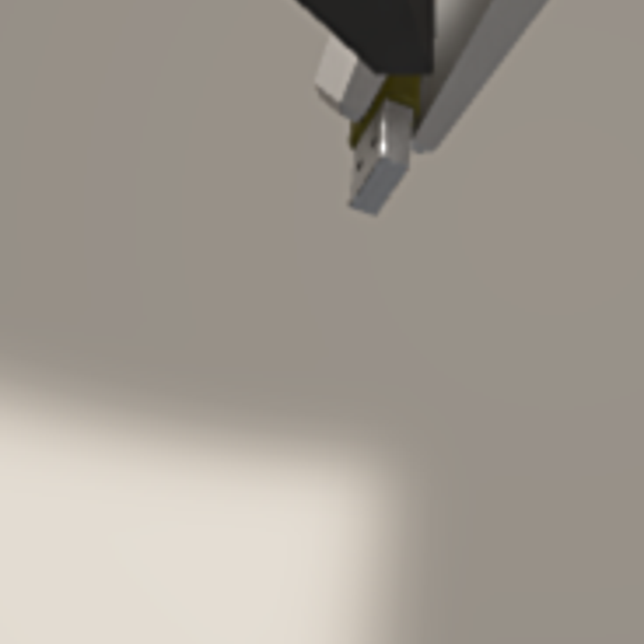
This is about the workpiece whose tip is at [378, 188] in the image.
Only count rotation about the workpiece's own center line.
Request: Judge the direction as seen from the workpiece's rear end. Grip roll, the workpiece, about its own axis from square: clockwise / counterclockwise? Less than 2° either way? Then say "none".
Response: clockwise
